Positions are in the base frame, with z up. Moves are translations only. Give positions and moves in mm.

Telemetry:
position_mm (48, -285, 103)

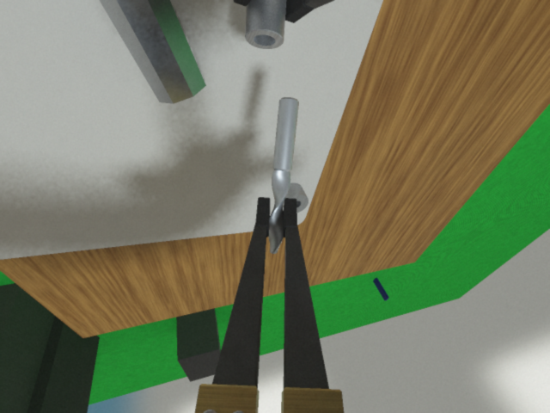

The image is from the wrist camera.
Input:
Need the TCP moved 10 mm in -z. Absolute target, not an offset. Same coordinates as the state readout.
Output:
(48, -285, 93)
